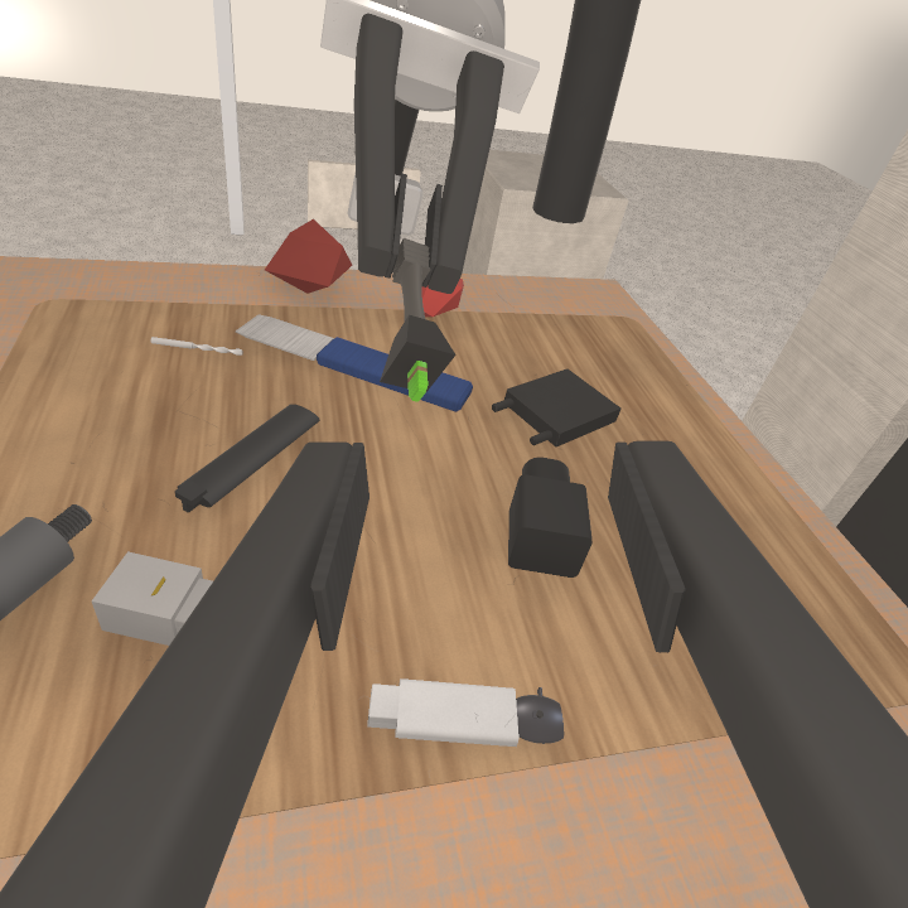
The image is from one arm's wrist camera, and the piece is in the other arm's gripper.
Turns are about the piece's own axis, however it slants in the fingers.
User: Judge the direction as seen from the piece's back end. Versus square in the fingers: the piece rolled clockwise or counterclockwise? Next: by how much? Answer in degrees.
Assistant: 10° counterclockwise

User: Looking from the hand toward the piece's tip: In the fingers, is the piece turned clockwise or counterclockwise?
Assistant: Counterclockwise

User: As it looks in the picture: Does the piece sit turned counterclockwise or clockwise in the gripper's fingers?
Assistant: Clockwise
